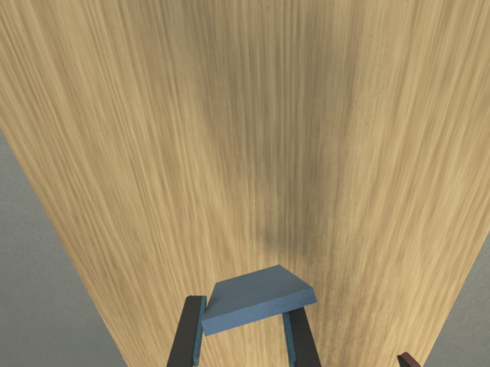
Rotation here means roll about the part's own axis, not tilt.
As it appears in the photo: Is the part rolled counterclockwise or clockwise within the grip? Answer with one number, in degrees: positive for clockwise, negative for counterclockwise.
-17
